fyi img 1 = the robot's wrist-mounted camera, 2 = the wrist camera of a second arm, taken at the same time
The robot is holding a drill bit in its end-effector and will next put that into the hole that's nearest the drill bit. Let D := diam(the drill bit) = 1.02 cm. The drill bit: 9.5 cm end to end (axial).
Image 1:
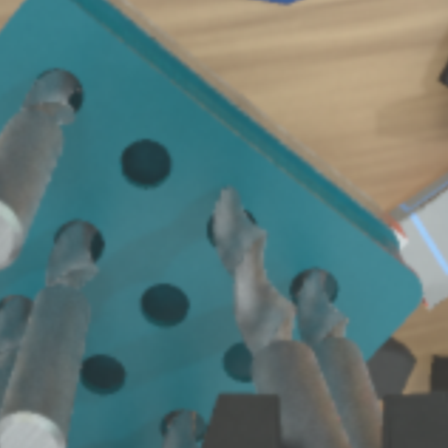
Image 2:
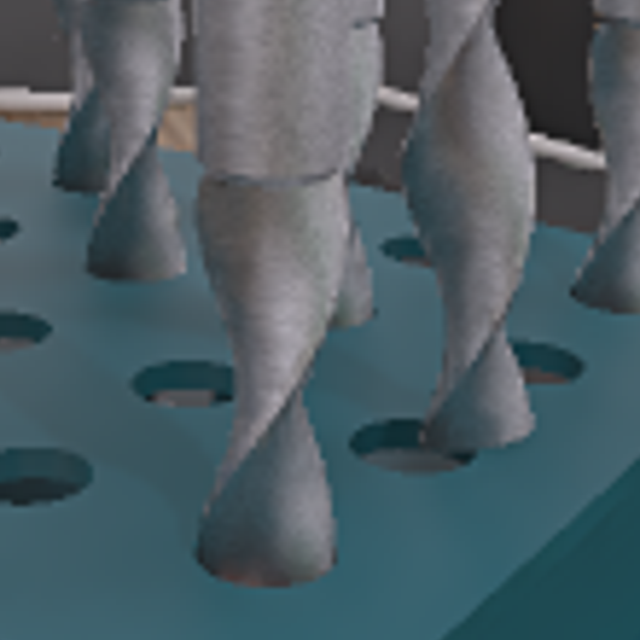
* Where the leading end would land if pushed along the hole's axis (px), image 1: (230, 206)
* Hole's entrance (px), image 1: (231, 230)
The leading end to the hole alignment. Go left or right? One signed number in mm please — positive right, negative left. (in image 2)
-5.1
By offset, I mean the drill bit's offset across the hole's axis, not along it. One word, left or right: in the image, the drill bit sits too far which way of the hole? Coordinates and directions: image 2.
right
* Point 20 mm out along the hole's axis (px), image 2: (425, 212)
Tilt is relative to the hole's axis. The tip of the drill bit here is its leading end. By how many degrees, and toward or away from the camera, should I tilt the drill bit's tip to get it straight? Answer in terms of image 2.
7 degrees, toward the camera.
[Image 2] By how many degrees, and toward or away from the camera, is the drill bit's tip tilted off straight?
7 degrees, away from the camera.
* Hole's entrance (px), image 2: (413, 445)
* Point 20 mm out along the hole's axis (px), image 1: (236, 271)
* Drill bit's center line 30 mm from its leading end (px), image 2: (464, 92)
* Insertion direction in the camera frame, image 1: [-0.14, -0.19, 0.97]
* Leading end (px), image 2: (476, 434)
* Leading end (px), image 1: (231, 207)
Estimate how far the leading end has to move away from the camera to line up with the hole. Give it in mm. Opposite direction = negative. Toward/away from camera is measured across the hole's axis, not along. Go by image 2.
-1.5
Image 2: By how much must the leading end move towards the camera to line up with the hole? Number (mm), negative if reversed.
1.5
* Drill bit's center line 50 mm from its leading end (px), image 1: (279, 353)
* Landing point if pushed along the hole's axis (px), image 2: (475, 443)
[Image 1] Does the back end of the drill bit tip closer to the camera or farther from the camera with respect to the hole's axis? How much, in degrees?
Farther, 7 deg
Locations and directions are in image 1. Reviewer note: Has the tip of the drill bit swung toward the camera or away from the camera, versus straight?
The tip has swung 7° toward the camera.
